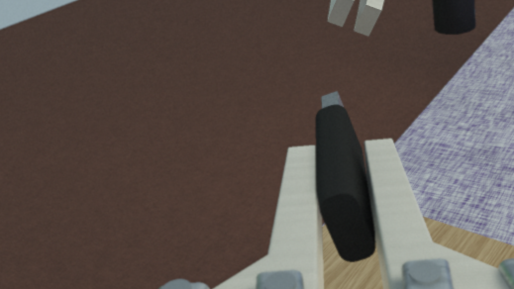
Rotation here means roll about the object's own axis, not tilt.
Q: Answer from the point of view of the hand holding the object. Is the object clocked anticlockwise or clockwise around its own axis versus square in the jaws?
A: anticlockwise

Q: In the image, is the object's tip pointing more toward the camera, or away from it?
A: away
